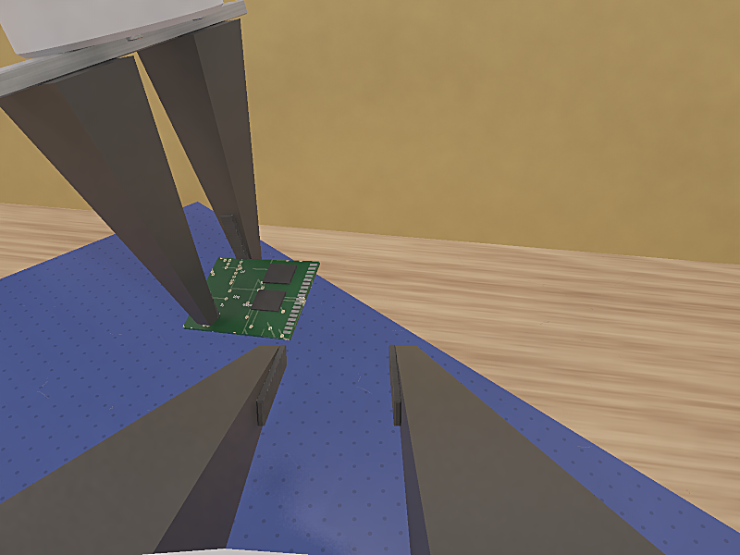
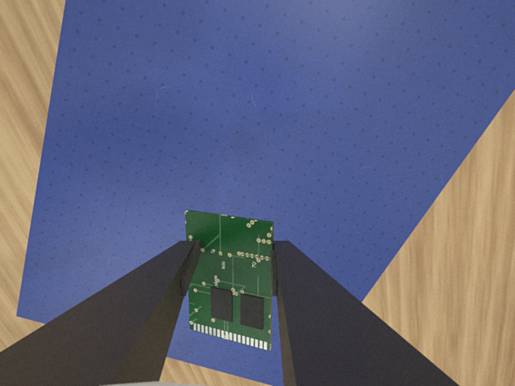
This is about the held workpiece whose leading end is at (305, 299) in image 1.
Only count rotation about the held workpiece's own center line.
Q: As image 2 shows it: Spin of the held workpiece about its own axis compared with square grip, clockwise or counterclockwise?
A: Clockwise
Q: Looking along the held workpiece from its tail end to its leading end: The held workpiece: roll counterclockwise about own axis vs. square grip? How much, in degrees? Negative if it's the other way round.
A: -22
